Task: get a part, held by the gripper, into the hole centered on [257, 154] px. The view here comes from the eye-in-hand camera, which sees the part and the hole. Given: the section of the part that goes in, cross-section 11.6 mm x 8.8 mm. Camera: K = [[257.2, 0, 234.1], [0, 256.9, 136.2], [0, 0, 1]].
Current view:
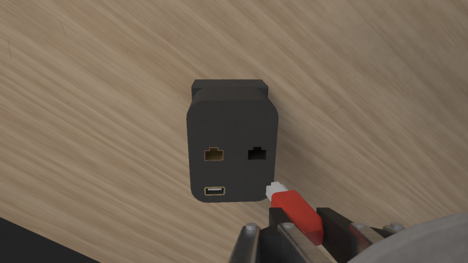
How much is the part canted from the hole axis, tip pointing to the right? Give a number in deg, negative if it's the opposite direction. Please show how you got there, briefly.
Tip at (274, 189)
30 mm back along its center line: (294, 215)
If it were straight, that would be at (284, 218)
The difference has a component of 10.6 px to the right
At about 1.79 px/mm, that's 10.6 / 1.79 = 5.9 mm
Its tail end leans asin(5.9 / 30) = 11° that way, so its tip points to the left
=> -11
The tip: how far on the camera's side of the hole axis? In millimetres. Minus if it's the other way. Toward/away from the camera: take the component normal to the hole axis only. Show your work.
Tip at (274, 189), hole at (257, 154)
Gap along the axis ≈ 10.5 mm
Pushed straight in, it lands at (271, 180)
Its miss has a component of 29.2 px further from the camera
Scale that way ≈ 1.26 px/mm
Offset = 29.2 / 1.26 = 23.2 mm
=> -23.2
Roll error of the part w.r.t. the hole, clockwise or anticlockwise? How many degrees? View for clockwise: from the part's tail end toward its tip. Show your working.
Across its tip, its midline runs from (266, 190) to (282, 188)
Matched to the hole, that would run from (266, 190) to (282, 188)
So it's rolled about 0°
=> 0°
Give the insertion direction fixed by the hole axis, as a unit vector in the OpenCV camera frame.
[-0.06, -0.37, 0.93]
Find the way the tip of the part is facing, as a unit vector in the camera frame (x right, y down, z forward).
[-0.25, -0.31, 0.92]
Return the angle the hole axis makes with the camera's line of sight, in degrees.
27°
